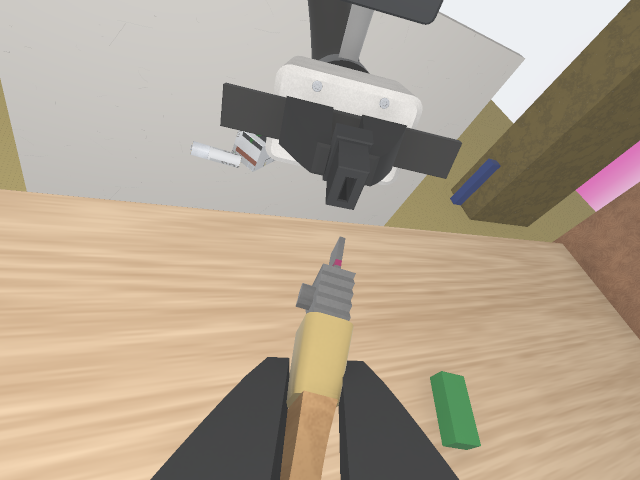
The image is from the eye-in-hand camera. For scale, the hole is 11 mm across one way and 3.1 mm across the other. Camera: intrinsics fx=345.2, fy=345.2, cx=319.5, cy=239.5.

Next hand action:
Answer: Tilt the gripped piece's rear end 7° right, pivoting on its leading end. Roll it 3° counterclockwise, as seen from its rear end. Shift the gripped piece 2.7 mm right and 0.8 mm to the near side. Then guide it straight in.
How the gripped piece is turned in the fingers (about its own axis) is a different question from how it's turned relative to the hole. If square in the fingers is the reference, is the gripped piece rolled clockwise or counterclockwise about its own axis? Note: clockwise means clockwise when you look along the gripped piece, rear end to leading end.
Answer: Clockwise
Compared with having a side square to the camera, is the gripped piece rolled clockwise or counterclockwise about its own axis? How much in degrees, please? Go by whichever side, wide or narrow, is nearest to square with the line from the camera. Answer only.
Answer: 11° clockwise
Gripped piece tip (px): (337, 245)
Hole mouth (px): (346, 190)
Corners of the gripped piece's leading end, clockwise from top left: (339, 236), (345, 237), (336, 254), (331, 253)
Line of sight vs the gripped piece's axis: 50°
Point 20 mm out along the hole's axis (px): (346, 232)
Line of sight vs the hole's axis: 42°
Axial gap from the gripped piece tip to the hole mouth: 25.1 mm
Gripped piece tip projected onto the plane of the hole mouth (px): (339, 191)
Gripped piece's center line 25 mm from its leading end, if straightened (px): (336, 318)
